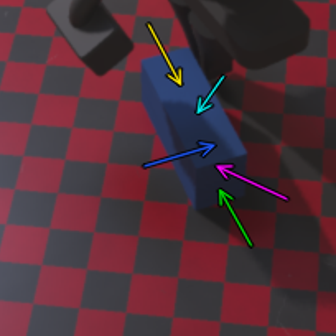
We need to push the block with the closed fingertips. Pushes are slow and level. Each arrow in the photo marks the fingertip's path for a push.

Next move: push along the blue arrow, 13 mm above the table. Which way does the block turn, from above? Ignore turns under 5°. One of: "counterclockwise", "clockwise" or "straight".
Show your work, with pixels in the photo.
The push goes from (144, 166) to (213, 145).
In the photo, it goes mostly right.
The center of mass is at (191, 126). Projected to the push's height, it's at (191, 133).
The push's line passes below the center of mass.
Pushing right, below the center of mass, turns it counterclockwise.
Answer: counterclockwise
